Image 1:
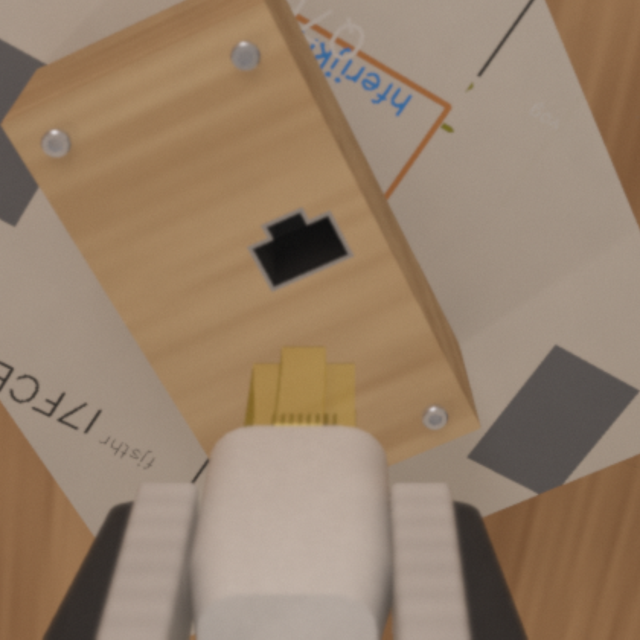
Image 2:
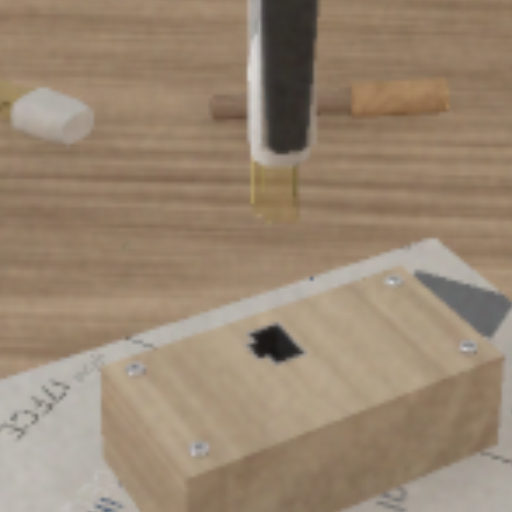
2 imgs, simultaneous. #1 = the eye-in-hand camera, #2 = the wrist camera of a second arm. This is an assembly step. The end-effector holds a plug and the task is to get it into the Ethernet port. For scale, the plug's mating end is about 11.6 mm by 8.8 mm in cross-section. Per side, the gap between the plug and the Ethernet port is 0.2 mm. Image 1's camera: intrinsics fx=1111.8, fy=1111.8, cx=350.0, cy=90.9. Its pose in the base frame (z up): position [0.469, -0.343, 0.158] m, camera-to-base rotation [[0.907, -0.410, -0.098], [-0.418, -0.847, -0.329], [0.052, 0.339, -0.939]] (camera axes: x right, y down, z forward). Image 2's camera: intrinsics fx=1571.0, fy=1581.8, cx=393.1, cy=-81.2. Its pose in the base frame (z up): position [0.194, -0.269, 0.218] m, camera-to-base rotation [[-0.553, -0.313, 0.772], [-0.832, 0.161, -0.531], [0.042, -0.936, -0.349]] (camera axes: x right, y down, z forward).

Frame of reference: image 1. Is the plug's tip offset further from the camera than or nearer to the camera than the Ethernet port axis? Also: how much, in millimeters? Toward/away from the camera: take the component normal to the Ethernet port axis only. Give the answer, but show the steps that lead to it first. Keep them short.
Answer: Image 1: tip at (304, 387), Ethernet port at (300, 251)
Image 2: tip at (279, 207), Ethernet port at (276, 343)
Let g be the gap along the axis, d the offset away from image 1's camera, and s the offset to the right in image 1
s ≈ 0.1 mm
In image 1 it looks 15.4 mm out along the axis: 0.47 g + 0.88 d = 15.4
In image 2 it looks 26.9 mm out along the axis: 0.81 g + 0.06 d + 0.58 s = 26.9
Solving: g = 33.2 mm, d = -0.2 mm
Answer: 0.2 mm nearer
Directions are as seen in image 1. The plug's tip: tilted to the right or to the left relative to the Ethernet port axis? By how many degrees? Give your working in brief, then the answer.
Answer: Tip at (304, 387)
30 mm back along its center line: (291, 579)
If it were straight, that would be at (308, 584)
The difference has a component of 17.3 px to the left
At about 11.19 px/mm, that's 17.3 / 11.19 = 1.5 mm
Its back end leans asin(1.5 / 30) = 3° that way, so its tip points to the right
Answer: 3 degrees right
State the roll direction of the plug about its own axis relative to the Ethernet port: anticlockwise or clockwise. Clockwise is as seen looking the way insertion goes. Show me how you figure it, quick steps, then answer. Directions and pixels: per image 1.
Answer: Across its tip, its midline runs from (254, 387) to (355, 387)
Matched to the Ethernet port, that would run from (259, 405) to (350, 368)
So it's rolled about 25° clockwise
Answer: clockwise
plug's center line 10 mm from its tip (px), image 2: (279, 165)
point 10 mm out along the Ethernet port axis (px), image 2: (277, 303)
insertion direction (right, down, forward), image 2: [-0.04, 0.94, 0.35]
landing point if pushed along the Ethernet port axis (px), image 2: (276, 343)
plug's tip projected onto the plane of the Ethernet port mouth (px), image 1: (301, 251)
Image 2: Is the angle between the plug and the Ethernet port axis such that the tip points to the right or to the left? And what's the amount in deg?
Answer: 1 degree right
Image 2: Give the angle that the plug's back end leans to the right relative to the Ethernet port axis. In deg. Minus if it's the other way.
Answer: -1
